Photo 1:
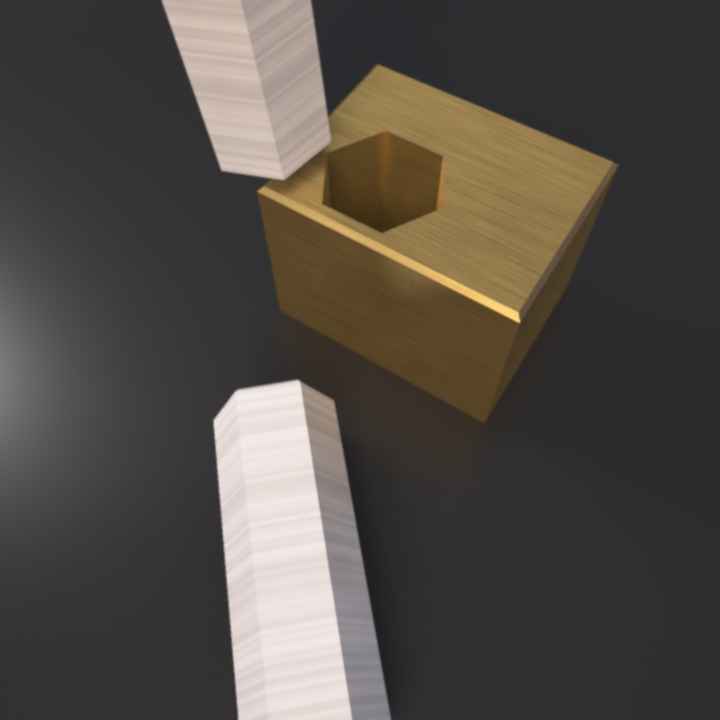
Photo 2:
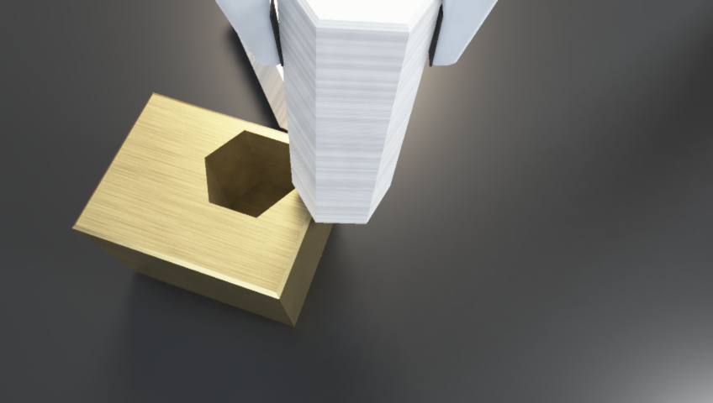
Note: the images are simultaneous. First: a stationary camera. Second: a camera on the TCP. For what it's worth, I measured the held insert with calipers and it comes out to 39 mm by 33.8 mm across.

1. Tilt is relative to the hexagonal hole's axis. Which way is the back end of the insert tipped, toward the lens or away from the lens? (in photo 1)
Toward the lens
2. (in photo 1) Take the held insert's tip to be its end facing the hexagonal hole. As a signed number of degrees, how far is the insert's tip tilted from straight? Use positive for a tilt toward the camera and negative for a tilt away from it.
-2°
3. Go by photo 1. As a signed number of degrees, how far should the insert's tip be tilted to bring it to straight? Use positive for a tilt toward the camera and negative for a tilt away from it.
+2°
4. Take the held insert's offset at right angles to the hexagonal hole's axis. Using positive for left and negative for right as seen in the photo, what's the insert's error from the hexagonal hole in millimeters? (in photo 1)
+33.3 mm
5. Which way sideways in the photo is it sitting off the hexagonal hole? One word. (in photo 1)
left
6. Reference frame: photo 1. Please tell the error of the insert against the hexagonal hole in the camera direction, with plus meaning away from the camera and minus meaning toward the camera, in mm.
+18.2 mm
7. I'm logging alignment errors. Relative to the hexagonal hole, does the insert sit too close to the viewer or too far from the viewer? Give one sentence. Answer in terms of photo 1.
It sits too far from the viewer.
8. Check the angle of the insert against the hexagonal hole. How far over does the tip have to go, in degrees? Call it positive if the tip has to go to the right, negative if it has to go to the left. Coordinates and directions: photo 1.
-4°
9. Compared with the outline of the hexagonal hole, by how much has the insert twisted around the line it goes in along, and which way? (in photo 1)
Anticlockwise, 18°.
